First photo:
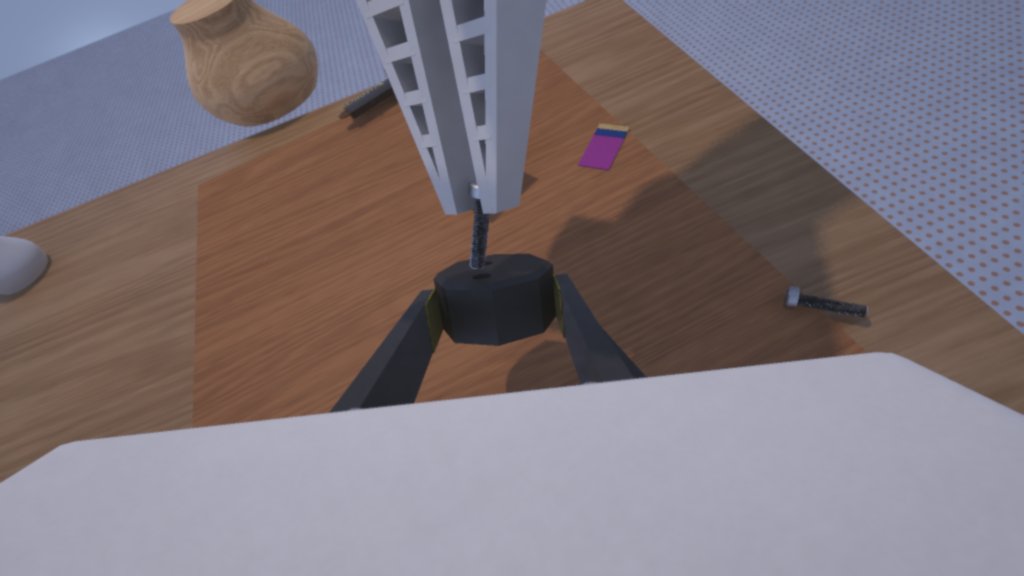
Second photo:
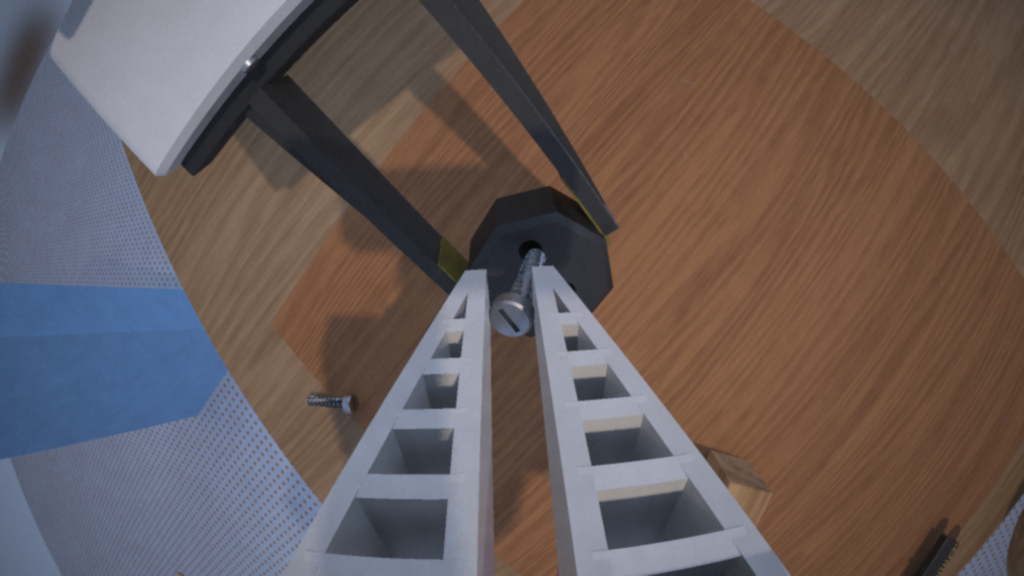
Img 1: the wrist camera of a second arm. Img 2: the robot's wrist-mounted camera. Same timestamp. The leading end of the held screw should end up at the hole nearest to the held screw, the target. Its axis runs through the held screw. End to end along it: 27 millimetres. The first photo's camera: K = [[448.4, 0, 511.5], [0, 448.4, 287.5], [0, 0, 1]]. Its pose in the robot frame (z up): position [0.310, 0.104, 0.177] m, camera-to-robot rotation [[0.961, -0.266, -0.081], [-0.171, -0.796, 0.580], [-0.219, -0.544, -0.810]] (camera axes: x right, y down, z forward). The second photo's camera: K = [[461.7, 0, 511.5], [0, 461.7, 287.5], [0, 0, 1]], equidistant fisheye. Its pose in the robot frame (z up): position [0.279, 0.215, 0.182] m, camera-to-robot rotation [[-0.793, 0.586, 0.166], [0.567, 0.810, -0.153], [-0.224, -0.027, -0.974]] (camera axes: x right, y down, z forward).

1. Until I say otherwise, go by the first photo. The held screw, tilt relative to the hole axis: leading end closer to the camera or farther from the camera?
Farther

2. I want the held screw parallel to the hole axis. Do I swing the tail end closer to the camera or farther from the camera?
Farther

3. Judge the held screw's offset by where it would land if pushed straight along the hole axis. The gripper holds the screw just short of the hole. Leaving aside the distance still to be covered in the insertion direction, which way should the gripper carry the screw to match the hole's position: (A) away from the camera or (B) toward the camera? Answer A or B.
B

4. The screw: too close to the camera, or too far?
Too far

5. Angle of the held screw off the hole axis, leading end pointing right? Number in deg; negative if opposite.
-13

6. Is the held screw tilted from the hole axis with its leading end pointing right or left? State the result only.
Left
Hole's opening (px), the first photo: (481, 276)
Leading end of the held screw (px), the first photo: (477, 266)
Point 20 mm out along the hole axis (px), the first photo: (472, 214)
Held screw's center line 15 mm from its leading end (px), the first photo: (481, 221)
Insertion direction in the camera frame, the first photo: [0.12, 0.95, 0.30]
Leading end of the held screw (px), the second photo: (536, 256)
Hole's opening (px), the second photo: (530, 250)
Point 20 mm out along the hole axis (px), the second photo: (536, 294)
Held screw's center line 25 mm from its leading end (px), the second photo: (511, 316)
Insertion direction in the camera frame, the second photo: [-0.03, -0.56, 0.83]
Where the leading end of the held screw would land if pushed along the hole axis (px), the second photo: (535, 250)
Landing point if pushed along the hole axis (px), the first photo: (478, 276)
